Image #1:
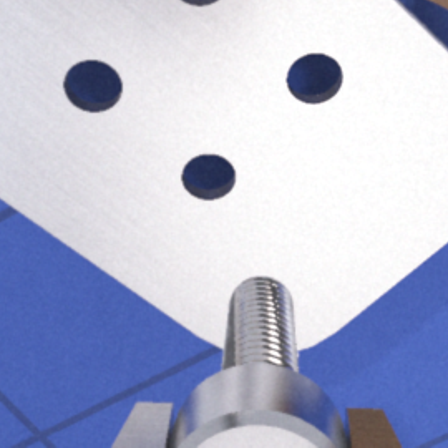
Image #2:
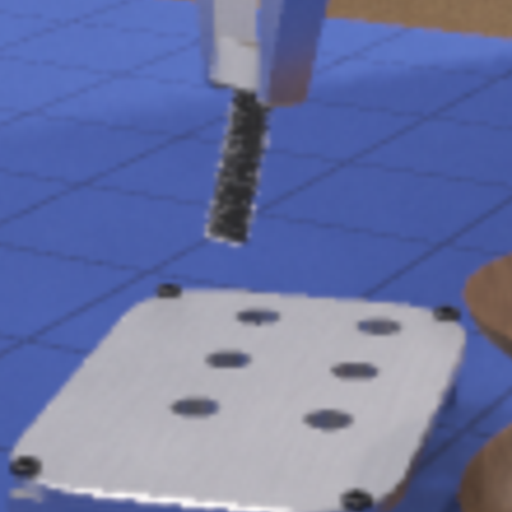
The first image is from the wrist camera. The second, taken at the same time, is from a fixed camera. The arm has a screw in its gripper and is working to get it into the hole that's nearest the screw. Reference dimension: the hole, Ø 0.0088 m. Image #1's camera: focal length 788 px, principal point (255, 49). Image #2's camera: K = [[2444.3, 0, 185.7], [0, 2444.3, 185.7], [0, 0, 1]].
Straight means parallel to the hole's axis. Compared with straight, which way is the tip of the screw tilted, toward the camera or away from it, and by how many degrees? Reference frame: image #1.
Away from the camera, 14.8°
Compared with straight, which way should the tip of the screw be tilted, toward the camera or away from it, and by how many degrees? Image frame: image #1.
Toward the camera, 14.8°
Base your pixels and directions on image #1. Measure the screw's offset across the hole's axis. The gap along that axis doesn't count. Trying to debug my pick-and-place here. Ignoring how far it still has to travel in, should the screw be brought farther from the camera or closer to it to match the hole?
Farther
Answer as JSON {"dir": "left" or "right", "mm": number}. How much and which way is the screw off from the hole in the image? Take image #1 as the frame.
{"dir": "right", "mm": 6.7}
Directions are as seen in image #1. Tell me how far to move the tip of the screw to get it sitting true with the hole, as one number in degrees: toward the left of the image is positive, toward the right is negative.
3.3°
